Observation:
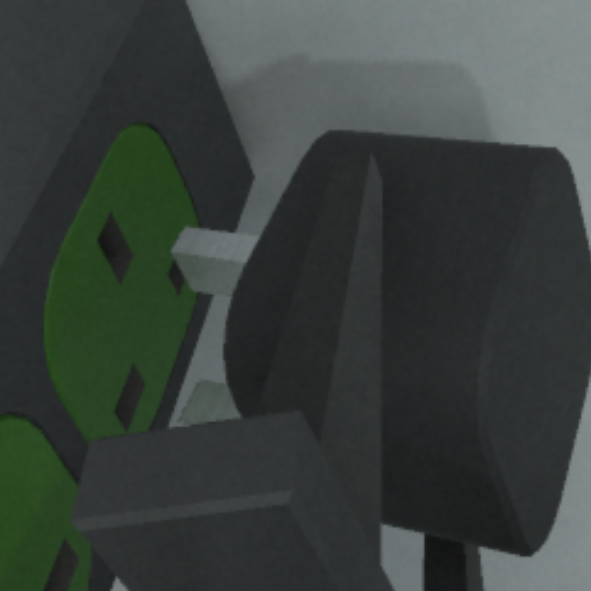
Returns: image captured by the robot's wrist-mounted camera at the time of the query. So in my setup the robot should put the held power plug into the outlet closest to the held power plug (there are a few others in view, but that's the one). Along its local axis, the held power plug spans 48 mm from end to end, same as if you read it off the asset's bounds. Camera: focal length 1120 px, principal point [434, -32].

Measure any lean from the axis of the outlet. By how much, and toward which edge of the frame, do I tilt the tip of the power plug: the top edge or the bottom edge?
8° toward the bottom edge

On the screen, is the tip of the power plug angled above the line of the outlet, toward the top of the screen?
Yes

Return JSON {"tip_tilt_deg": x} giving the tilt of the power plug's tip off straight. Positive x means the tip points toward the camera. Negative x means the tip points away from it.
{"tip_tilt_deg": -8}

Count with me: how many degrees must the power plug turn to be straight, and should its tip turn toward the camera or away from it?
8 degrees, toward the camera.

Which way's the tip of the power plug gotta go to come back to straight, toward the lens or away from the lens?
Toward

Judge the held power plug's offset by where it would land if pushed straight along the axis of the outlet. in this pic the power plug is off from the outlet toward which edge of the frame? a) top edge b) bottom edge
b

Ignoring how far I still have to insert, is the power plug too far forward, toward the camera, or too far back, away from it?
It's too far forward.

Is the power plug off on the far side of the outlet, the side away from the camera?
No
